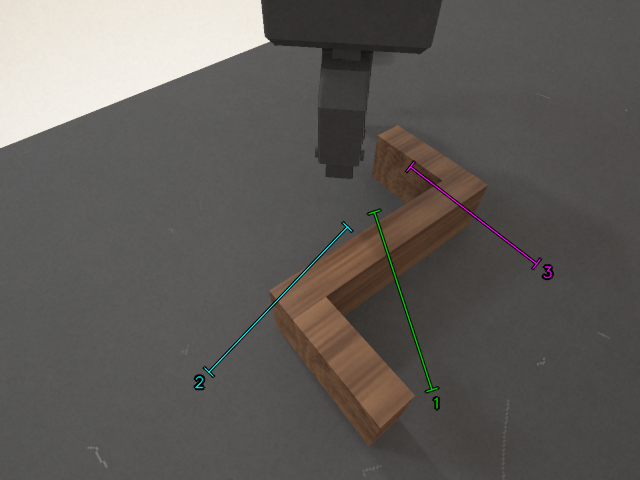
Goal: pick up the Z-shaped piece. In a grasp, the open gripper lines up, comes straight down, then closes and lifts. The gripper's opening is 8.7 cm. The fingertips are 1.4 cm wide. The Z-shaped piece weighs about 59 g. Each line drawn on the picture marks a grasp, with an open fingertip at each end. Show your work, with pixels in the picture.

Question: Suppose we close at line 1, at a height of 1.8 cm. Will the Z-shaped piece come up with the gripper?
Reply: Open fingertips: [374, 212] and [431, 389]
Way in: clear.
The fingers overlap it by 1.2 cm from their tips.
Width at the pads: 2.4 cm
Once gripped, the pads press on it head-on.
Weight: about 59 g
Center of mass: [386, 251], 0.1 cm horizontally from the middle of where it's gripped
The pads can hold that.
Answer: Yes.
